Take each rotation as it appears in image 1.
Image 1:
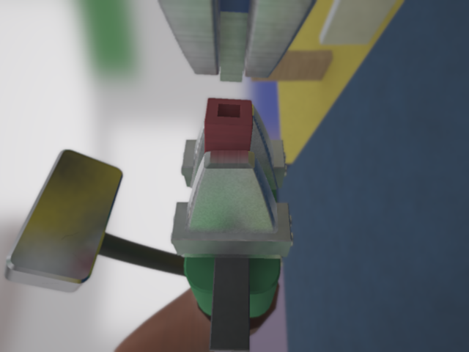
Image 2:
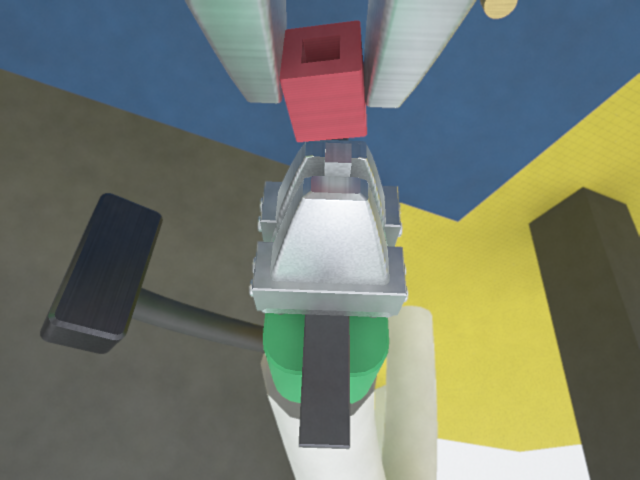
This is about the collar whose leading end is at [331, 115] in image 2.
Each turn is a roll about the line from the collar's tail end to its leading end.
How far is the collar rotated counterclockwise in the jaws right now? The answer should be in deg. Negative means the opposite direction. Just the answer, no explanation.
0

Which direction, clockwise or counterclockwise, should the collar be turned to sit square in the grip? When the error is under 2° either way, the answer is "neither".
neither
